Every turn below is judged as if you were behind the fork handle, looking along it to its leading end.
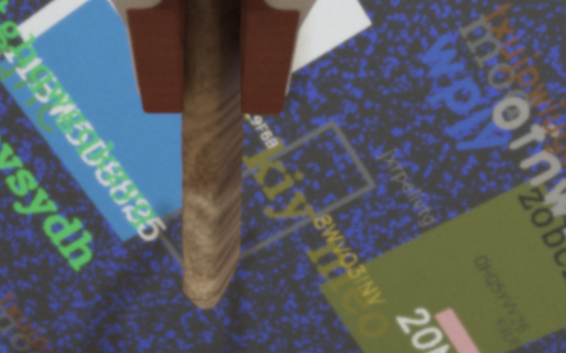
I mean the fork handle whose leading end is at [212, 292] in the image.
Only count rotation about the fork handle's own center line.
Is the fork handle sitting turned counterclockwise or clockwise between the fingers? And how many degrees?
19.0° clockwise

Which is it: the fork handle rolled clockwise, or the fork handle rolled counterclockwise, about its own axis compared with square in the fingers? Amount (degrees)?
19.0° clockwise
